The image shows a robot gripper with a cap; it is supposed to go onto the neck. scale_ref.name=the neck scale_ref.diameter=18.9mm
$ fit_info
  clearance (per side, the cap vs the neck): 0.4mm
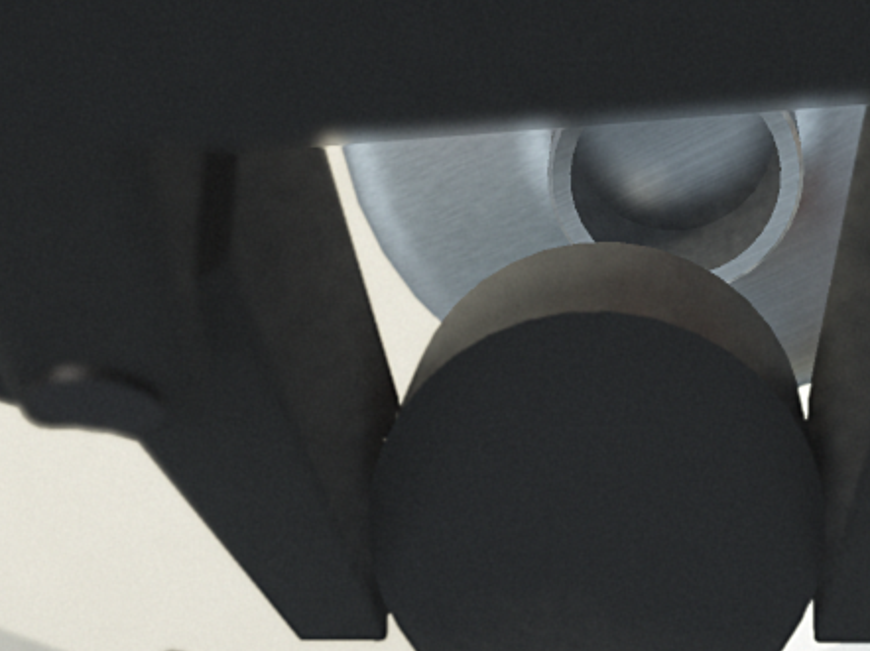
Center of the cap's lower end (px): (604, 439)
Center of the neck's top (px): (675, 179)
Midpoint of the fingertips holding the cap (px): (601, 515)
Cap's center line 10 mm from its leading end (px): (599, 499)
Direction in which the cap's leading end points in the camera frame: [0.03, -0.42, 0.91]
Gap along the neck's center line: 34.8 mm
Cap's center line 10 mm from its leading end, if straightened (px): (600, 530)
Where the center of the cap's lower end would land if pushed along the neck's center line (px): (614, 208)
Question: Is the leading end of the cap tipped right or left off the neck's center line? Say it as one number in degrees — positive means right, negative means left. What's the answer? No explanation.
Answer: 0
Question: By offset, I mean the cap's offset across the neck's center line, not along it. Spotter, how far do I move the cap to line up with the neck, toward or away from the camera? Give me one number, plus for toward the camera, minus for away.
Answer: +2.3 mm
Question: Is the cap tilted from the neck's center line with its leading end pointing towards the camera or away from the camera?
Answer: Away
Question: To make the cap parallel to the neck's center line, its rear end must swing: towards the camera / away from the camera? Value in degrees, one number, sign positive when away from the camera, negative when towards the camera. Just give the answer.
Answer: 11
